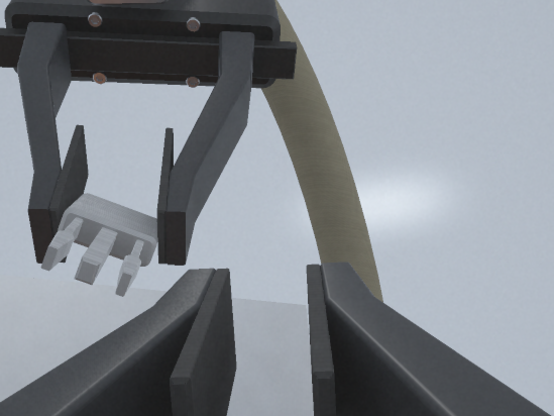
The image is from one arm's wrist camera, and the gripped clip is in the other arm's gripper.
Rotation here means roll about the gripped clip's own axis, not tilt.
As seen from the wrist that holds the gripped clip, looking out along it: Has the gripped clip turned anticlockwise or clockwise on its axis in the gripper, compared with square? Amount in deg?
20.0 degrees anticlockwise
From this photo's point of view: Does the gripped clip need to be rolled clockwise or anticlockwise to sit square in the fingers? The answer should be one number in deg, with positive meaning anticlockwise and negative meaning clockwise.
+20.0
